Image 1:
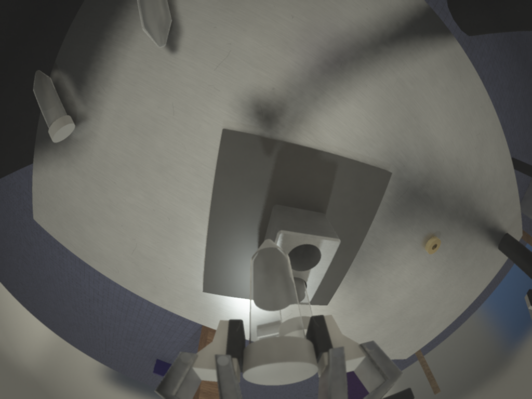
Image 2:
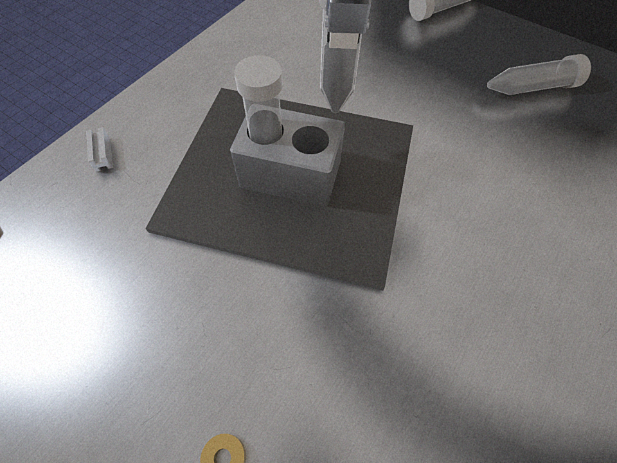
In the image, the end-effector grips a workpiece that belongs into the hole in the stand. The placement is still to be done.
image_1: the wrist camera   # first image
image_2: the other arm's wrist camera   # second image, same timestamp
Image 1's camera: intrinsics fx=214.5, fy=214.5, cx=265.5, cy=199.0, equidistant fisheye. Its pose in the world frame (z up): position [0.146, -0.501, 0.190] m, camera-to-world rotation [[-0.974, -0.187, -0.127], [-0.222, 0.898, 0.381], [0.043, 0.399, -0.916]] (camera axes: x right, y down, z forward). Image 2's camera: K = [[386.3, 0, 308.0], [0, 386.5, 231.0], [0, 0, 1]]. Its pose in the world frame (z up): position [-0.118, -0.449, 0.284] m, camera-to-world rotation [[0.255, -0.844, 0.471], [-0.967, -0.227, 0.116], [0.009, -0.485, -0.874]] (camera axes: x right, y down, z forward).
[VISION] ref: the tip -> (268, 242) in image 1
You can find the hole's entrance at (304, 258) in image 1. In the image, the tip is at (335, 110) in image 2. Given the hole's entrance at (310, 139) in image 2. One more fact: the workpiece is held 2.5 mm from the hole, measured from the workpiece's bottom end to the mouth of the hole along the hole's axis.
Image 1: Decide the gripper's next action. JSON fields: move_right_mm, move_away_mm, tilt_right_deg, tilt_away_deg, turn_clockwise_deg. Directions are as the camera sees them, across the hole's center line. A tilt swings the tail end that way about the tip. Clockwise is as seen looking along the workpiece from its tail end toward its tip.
{"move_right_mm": 25.2, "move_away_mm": 25.2, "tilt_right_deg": 0, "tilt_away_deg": 0, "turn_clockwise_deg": 0}

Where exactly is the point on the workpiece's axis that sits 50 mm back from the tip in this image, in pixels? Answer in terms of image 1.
(272, 292)

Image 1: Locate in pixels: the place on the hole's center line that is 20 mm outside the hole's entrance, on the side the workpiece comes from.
(309, 274)

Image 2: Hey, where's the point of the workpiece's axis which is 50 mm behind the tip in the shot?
(339, 56)

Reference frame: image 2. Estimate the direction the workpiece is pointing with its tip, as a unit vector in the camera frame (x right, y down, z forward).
[0.00, 0.48, 0.87]

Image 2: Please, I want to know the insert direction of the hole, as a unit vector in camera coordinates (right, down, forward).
[-0.01, 0.49, 0.87]

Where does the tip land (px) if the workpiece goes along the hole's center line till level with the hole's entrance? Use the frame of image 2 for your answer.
(335, 112)

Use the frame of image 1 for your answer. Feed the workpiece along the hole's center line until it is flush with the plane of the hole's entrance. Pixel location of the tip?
(268, 240)

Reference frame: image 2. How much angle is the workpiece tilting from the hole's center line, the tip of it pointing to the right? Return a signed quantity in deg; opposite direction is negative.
0
